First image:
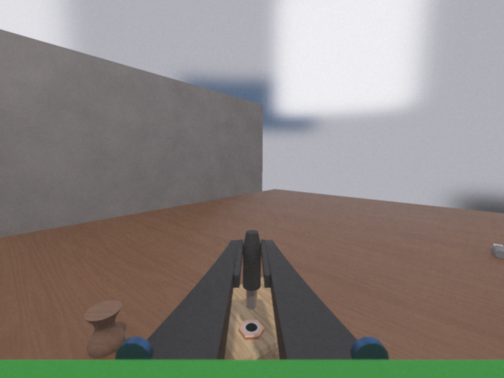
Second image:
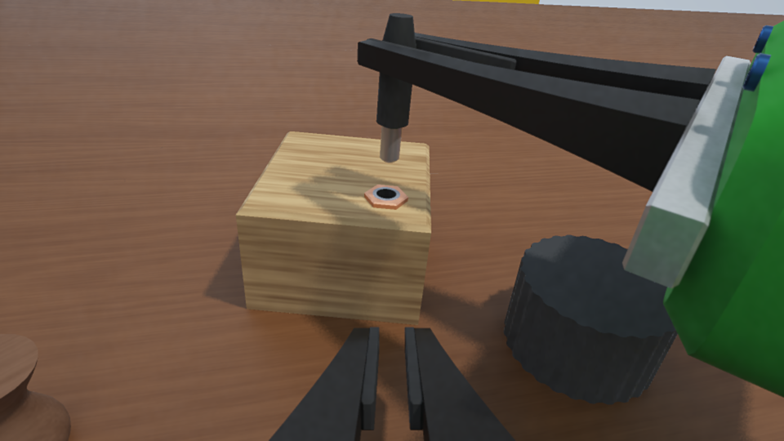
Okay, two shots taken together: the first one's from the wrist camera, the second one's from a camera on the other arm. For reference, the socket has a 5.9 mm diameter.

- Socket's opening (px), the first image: (251, 327)
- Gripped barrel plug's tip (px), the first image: (251, 307)
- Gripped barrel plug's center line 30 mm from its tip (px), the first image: (252, 247)
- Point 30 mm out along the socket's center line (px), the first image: (251, 269)
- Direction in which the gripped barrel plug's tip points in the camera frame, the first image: [-0.01, 0.99, 0.14]
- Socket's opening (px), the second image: (386, 193)
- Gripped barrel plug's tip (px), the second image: (389, 159)
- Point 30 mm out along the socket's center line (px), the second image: (394, 91)
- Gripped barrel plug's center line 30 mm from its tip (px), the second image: (398, 48)
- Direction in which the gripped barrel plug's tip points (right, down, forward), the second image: [-0.08, 0.85, 0.53]
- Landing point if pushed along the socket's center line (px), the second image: (386, 193)
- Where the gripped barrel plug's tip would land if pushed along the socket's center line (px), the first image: (251, 327)

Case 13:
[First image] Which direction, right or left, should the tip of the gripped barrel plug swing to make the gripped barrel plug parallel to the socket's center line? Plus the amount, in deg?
Right, 0.4°

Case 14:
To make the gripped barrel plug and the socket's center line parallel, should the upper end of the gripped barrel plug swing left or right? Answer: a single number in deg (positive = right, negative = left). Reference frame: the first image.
-0.4

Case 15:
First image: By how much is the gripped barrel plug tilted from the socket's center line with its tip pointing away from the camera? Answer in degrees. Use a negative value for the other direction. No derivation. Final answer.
0.1
